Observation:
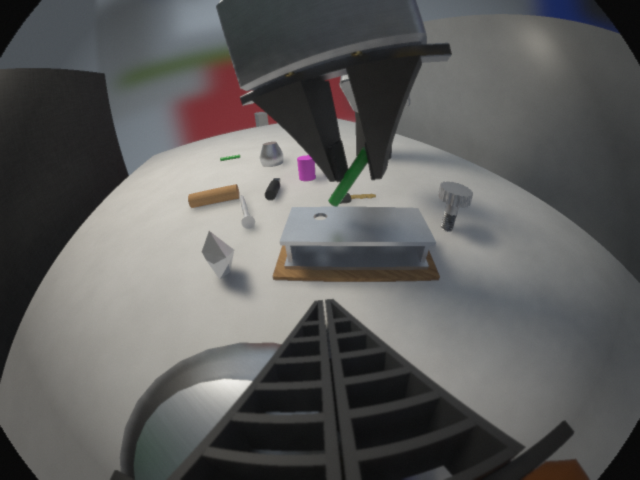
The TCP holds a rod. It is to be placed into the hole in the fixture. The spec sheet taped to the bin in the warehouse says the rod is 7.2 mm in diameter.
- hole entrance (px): [320, 216]
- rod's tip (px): [333, 202]
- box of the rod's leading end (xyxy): [328, 198, 338, 206]
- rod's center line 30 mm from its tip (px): [358, 164]
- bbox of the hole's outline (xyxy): [313, 212, 327, 220]
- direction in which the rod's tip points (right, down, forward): [-0.43, 0.61, 0.66]
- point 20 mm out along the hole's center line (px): [318, 189]
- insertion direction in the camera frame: [0.06, 0.80, 0.60]
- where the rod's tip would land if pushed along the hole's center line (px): [333, 220]
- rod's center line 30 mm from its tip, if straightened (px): [331, 156]
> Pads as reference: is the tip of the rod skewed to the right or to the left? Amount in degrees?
left, 42°
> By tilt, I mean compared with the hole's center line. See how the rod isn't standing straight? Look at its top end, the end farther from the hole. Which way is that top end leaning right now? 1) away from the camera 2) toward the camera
2
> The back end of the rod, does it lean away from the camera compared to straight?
No
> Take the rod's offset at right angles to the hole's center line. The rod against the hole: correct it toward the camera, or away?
away
